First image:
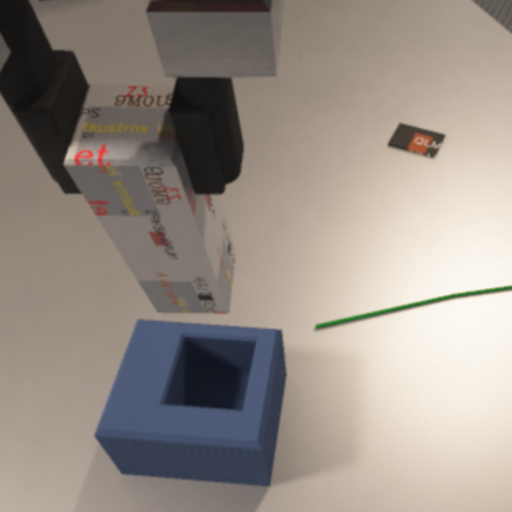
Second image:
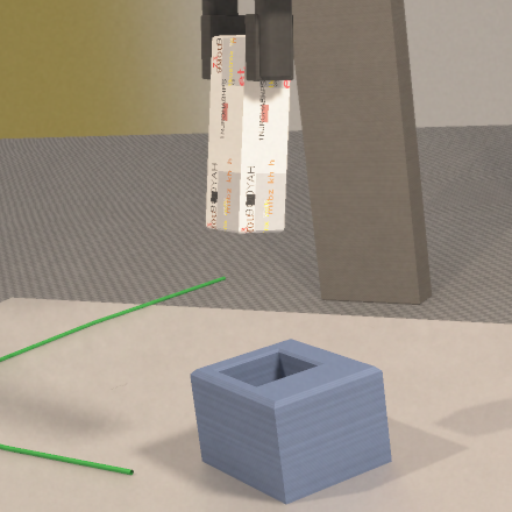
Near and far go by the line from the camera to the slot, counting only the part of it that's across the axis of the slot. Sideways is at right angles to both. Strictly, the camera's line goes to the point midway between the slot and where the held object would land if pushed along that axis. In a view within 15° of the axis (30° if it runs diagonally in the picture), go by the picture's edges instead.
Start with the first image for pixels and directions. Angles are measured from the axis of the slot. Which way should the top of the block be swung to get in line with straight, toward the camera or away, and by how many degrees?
Away from the camera, 11°
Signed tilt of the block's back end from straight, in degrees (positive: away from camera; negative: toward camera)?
-11°
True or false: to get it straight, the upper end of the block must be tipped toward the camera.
False
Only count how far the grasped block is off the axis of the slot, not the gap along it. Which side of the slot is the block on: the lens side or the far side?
the lens side
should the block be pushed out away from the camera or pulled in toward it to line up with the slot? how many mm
pushed out away from the camera, 1.6 mm
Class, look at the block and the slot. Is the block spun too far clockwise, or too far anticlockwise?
anticlockwise
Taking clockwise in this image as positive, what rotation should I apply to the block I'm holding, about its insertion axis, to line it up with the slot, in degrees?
+4°
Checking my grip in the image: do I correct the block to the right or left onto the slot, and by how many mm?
Left, 3.7 mm
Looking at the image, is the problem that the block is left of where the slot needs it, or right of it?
It's right of it.
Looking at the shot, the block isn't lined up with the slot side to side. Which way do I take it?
Left
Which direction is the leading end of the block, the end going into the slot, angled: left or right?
right
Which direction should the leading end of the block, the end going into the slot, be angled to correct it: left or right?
left
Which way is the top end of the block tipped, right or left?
It's tipped left.
